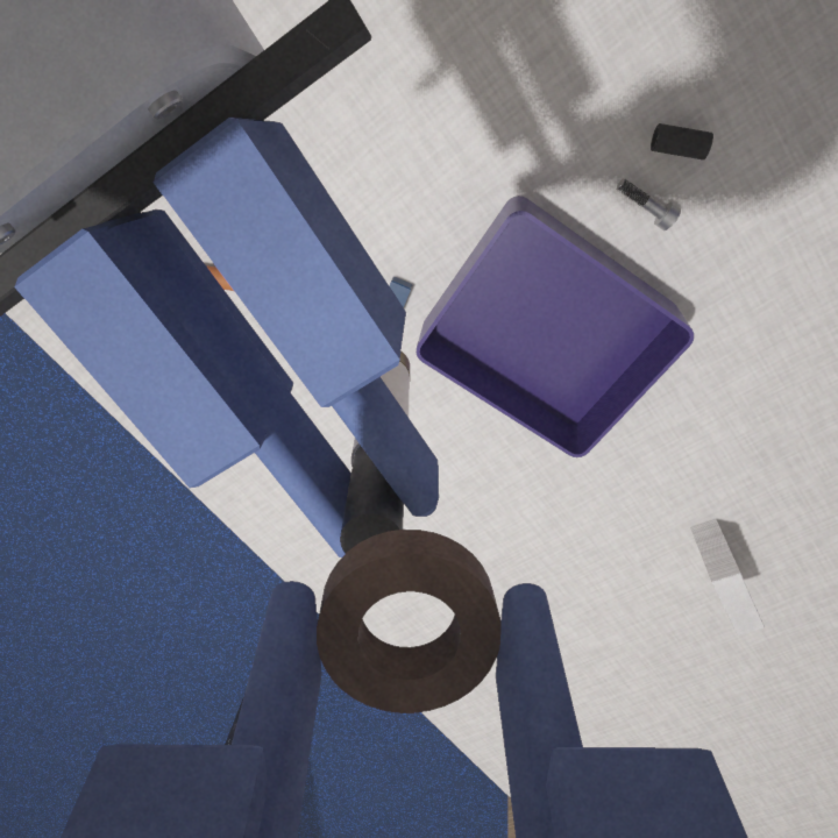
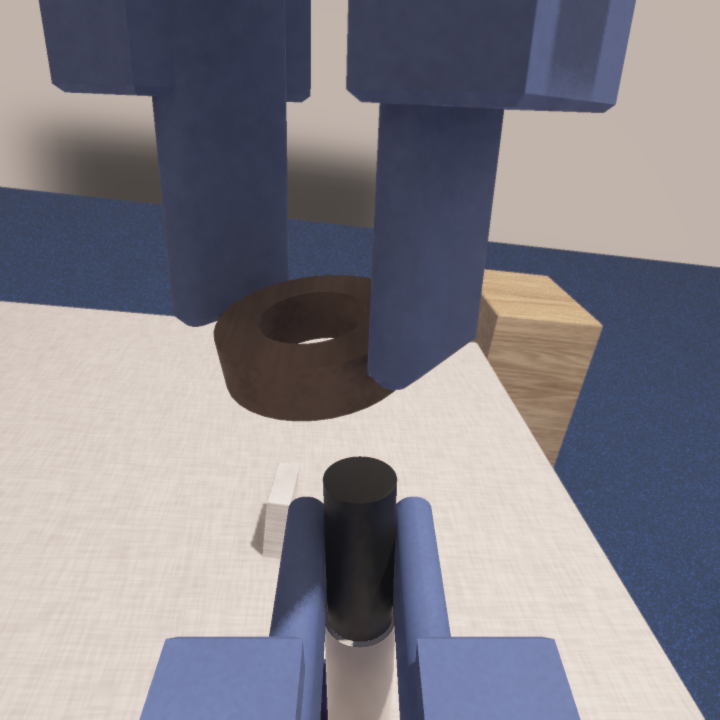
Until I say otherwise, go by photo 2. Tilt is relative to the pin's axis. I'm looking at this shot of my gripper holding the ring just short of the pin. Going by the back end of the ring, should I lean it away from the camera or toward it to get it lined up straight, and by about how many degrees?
Away from the camera, 5°
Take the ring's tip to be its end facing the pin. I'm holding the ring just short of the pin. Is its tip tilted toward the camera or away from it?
Away from the camera.
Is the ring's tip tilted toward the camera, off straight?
No.
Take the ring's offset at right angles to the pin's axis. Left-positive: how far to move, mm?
-5.8 mm
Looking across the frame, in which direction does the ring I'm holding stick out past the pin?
To the left.
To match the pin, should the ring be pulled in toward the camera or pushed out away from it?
Pulled in
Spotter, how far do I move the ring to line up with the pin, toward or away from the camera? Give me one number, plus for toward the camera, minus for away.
+4.0 mm
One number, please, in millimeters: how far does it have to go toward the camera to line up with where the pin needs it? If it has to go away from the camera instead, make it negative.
+4.0 mm
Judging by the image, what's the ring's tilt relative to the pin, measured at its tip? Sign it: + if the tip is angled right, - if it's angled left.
6°
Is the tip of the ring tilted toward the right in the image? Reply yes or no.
yes
